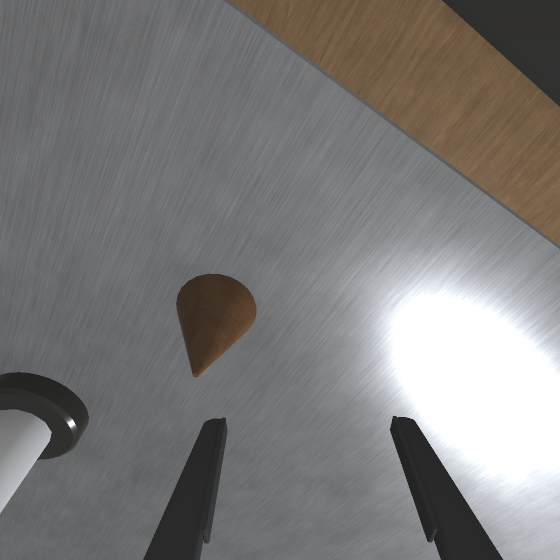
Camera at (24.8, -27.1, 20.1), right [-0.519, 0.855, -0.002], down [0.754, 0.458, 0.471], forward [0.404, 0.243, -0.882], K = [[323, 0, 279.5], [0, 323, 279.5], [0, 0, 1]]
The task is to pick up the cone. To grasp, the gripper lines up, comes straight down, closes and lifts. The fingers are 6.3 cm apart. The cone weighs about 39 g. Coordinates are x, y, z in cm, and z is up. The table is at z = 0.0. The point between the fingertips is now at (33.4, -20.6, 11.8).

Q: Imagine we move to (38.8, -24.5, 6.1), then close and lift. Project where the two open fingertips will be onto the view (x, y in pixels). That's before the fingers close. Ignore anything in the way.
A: (137, 370) and (246, 369)

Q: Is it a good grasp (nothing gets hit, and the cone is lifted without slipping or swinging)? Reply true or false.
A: true

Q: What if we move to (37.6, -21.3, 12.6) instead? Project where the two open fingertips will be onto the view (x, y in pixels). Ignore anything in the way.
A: (163, 494) and (316, 493)

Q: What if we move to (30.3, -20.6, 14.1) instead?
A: (263, 432) and (486, 430)
